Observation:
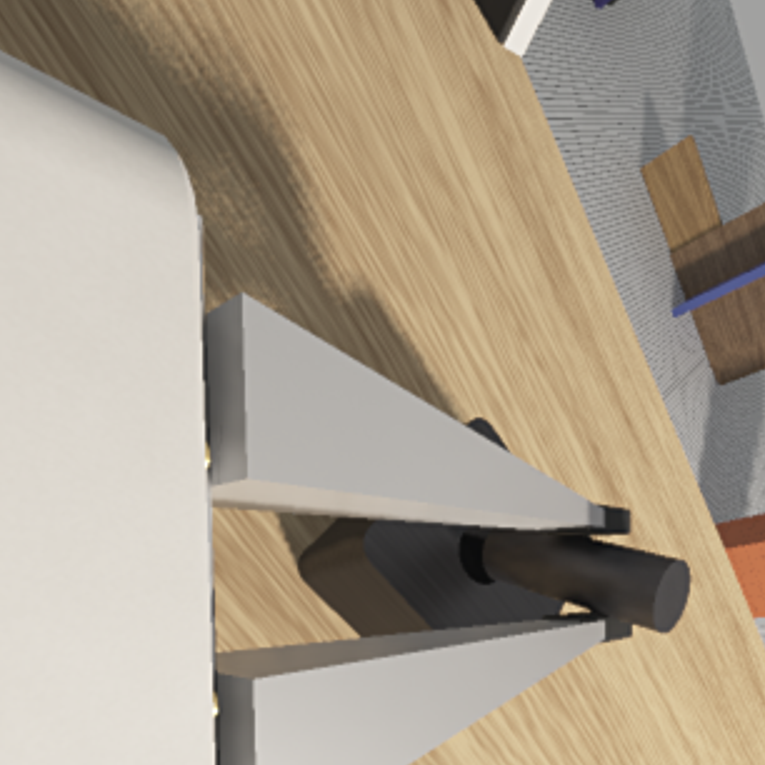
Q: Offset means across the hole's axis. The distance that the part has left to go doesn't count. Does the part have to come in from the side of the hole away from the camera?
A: No
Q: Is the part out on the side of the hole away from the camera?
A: No
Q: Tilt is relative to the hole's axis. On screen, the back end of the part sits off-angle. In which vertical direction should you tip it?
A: Up
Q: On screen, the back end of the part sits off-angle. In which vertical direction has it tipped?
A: Down
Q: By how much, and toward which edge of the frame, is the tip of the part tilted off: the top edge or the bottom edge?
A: 22° toward the top edge
